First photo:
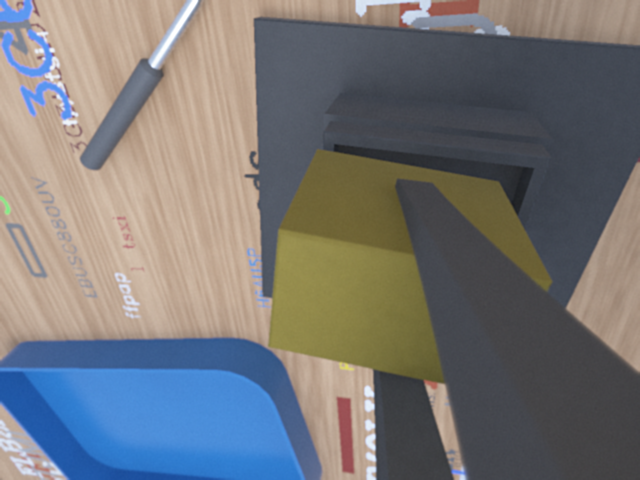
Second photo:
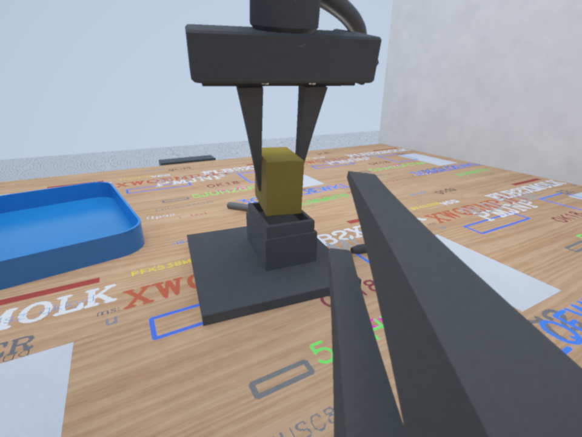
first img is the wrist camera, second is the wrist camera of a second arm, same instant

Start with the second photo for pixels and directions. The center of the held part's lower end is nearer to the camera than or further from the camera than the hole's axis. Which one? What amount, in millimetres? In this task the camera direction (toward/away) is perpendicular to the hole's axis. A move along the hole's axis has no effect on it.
7 mm further
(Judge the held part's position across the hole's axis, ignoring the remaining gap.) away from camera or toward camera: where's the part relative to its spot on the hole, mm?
away from camera, 7 mm
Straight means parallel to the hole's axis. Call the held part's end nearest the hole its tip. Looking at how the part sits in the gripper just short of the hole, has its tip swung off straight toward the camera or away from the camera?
Its tip has swung 2.7° away from the camera.
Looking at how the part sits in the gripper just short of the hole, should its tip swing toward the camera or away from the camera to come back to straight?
Its tip should swing 2.7° toward the camera.
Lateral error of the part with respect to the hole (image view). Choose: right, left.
Left
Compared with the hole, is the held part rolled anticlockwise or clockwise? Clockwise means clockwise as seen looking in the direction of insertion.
clockwise
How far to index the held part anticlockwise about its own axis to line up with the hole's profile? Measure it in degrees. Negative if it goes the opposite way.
+4.5
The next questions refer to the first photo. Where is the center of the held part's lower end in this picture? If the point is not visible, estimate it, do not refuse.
(394, 213)
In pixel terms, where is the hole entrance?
(419, 212)
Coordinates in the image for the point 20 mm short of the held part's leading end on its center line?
(394, 249)
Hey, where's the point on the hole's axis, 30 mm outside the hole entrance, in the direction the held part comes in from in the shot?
(418, 269)
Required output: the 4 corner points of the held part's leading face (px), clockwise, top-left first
(319, 150), (494, 182), (461, 269), (307, 239)
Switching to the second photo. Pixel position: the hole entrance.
(279, 210)
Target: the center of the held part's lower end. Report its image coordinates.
(276, 204)
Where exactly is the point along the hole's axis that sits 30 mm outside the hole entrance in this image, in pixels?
(278, 178)
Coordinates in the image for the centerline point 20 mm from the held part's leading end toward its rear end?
(277, 183)
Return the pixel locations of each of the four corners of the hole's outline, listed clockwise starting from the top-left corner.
(252, 203), (287, 199), (309, 219), (269, 225)
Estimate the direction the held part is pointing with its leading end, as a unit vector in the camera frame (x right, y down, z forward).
[-0.04, 0.91, 0.42]
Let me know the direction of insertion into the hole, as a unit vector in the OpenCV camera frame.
[0.00, 0.93, 0.37]
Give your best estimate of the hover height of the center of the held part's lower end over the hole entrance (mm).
4
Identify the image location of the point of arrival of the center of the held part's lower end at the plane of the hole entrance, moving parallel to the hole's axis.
(276, 208)
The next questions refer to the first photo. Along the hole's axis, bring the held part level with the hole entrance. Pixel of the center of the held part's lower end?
(394, 207)
